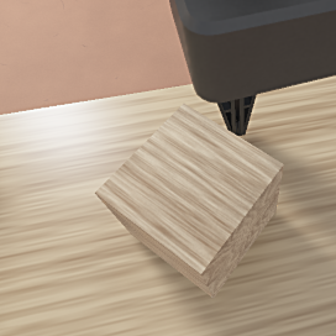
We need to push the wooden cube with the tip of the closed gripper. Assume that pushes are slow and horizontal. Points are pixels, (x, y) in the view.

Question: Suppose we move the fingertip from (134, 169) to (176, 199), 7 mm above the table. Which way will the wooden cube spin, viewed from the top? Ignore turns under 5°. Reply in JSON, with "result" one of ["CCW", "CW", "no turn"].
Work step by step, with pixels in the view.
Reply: In the view, it goes mostly right.
The center of mass is at (199, 203). Projected to the push's height, it's at (203, 218).
The push's line passes through the center of mass.
Pushing right, through the center of mass, slides it with almost no turn.
Answer: {"result": "no turn"}
